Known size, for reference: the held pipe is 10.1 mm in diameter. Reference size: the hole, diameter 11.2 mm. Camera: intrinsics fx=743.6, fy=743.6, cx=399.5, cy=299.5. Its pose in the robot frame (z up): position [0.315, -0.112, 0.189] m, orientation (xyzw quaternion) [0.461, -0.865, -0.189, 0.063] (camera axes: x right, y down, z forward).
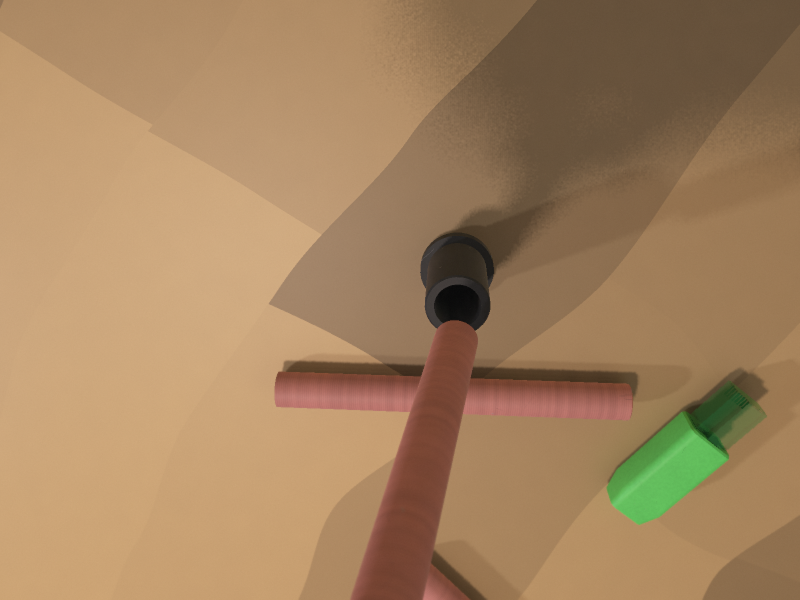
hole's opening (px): (457, 306)
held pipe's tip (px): (456, 339)
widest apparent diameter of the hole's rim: 47 px
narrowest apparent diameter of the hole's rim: 43 px
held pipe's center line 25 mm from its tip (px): (439, 402)
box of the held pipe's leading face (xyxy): [434, 320, 478, 358]
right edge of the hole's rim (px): (481, 306)
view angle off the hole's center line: 23 degrees
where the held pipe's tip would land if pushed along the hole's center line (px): (456, 326)

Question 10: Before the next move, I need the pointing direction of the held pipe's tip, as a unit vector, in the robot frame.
[0.00, -0.16, -0.99]

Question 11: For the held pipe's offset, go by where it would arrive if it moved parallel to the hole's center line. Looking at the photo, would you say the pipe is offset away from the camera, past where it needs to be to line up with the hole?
Yes

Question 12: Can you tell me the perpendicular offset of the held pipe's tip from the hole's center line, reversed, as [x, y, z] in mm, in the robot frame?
[4.2, -3.2, 0.0]

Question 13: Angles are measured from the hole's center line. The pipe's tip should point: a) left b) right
a

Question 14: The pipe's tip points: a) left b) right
b

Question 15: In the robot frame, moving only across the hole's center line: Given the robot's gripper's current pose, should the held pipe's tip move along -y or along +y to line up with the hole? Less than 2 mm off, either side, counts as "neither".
-y

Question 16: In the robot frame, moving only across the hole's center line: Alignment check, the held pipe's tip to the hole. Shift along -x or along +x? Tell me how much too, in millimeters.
4.2 mm +x

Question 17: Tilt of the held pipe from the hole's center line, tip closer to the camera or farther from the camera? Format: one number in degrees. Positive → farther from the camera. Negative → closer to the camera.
-5
